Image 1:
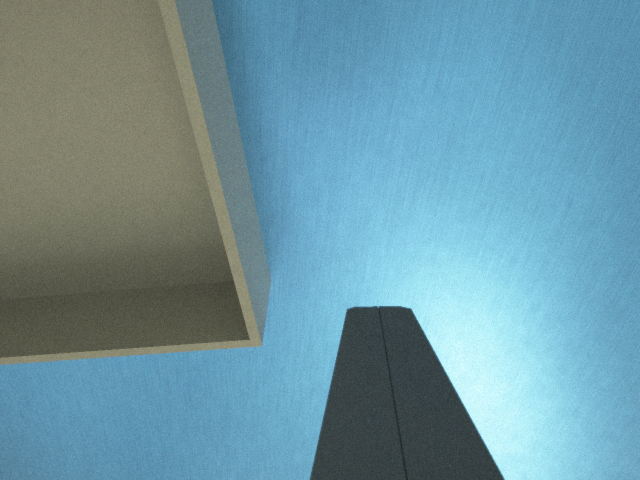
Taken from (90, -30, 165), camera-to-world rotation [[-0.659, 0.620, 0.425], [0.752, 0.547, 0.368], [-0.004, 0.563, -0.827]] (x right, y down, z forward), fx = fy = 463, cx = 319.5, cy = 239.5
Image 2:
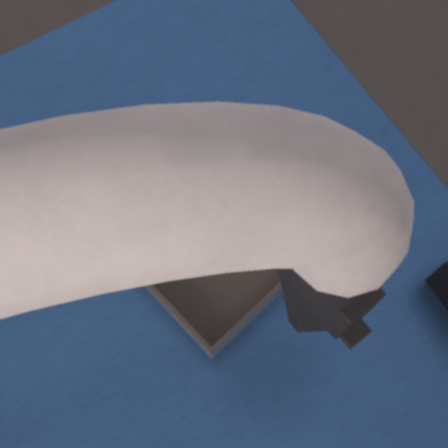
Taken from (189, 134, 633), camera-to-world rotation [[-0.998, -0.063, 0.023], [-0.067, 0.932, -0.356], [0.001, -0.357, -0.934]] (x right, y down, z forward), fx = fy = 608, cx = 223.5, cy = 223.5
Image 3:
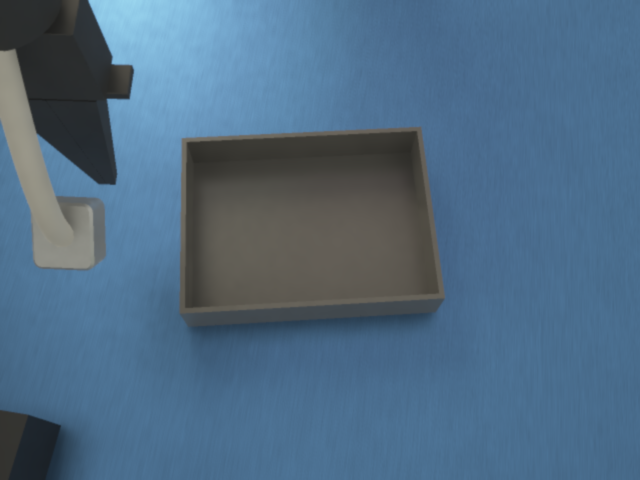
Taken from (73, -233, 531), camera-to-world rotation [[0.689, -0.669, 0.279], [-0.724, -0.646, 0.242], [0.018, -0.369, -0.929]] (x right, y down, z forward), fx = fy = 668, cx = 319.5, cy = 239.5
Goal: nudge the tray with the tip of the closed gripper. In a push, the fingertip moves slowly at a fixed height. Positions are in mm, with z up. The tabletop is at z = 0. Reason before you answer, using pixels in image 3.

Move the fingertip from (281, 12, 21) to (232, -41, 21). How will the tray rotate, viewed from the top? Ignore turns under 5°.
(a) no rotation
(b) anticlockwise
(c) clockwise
Center of mass: (307, 228)
Path: (270, 117) to (274, 190)
Looking along the push, its line passes 26 mm right of the center of mass.
Pushing on the right turns it counterclockwise.
Answer: b
